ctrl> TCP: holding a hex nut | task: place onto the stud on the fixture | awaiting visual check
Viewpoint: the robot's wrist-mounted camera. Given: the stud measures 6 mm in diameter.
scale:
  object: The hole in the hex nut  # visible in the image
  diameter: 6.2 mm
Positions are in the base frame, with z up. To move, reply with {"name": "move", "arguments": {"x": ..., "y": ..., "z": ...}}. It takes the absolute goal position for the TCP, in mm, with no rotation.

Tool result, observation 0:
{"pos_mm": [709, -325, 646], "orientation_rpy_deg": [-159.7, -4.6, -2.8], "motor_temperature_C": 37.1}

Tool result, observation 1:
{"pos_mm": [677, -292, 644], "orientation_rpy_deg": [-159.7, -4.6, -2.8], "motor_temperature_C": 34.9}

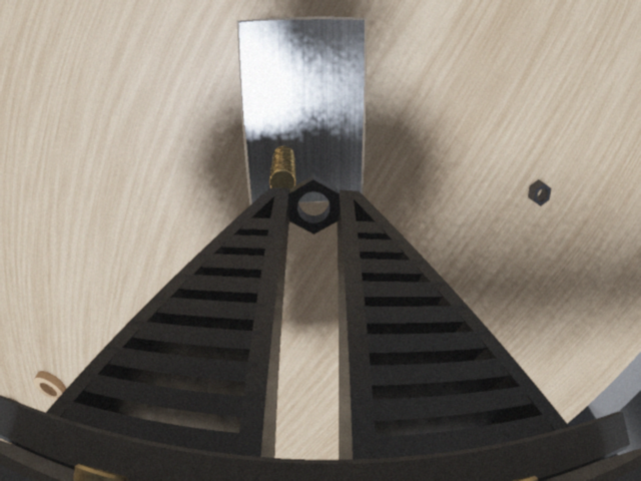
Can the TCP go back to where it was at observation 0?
{"name": "move", "arguments": {"x": 709, "y": -325, "z": 646}}
